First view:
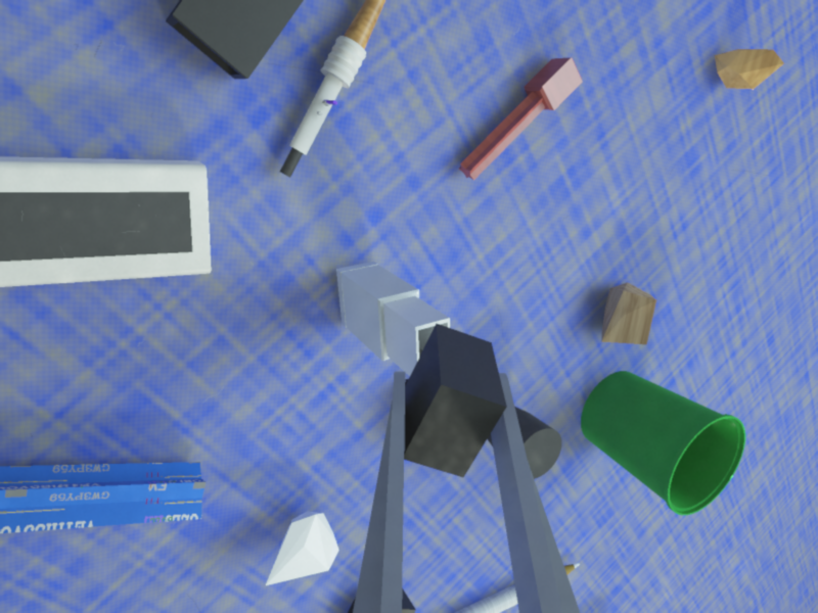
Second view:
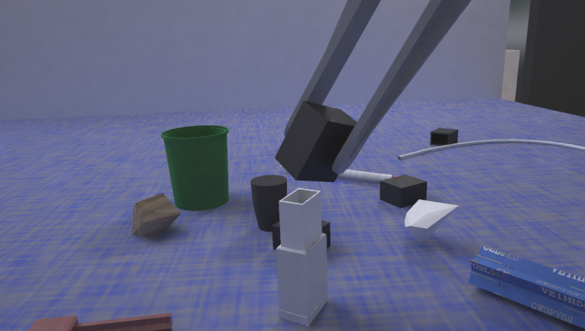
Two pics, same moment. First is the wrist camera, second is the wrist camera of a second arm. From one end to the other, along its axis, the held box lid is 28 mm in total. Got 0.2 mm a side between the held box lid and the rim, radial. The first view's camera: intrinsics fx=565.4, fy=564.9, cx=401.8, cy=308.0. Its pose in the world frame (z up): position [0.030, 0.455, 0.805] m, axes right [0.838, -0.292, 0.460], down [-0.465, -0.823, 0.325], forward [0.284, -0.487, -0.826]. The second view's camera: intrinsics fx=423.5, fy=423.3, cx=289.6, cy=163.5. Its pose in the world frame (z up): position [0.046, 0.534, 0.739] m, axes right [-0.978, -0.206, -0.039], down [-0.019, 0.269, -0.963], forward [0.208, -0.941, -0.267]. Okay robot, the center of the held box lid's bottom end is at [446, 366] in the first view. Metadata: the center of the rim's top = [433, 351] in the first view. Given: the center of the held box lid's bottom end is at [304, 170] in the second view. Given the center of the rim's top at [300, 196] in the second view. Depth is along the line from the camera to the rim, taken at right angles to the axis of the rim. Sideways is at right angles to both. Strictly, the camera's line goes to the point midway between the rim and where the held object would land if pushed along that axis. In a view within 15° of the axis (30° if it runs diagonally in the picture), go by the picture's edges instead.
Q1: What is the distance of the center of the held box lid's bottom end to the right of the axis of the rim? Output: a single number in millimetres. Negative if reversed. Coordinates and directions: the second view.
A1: 2.2
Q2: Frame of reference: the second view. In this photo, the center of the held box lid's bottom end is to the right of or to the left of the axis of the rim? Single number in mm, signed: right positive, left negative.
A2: 2.2
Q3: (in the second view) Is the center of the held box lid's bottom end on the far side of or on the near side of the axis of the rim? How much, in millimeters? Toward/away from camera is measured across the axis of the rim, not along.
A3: Near side, 3.2 mm
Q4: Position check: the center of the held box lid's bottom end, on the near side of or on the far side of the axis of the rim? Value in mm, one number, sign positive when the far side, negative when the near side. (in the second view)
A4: -3.2
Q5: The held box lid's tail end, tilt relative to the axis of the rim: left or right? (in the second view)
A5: Right
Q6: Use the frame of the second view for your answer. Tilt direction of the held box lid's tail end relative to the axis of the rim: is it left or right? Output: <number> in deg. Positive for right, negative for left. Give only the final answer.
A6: 28
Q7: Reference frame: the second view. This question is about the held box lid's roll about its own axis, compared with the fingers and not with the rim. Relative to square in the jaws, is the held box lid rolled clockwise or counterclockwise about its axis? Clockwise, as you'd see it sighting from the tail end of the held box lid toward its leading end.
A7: Clockwise
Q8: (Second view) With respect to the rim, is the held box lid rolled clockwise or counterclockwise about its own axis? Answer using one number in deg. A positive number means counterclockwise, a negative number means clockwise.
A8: -23
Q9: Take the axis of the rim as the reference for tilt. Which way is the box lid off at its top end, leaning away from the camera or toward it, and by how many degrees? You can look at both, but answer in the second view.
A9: Toward the camera, 8°
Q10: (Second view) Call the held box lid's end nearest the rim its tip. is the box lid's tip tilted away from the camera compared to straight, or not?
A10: yes
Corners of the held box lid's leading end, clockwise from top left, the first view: [436, 322], [491, 341], [455, 406], [403, 389]
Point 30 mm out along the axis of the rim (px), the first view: [493, 397]
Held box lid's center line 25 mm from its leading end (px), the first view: [452, 426]
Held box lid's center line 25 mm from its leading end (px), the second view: [331, 120]
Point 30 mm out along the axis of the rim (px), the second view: [298, 129]
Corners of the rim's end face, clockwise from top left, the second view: [278, 201], [298, 188], [320, 191], [302, 204]
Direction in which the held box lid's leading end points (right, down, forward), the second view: [-0.43, 0.82, 0.37]
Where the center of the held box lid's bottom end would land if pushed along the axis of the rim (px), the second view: [305, 198]
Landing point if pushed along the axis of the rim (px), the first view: [423, 348]
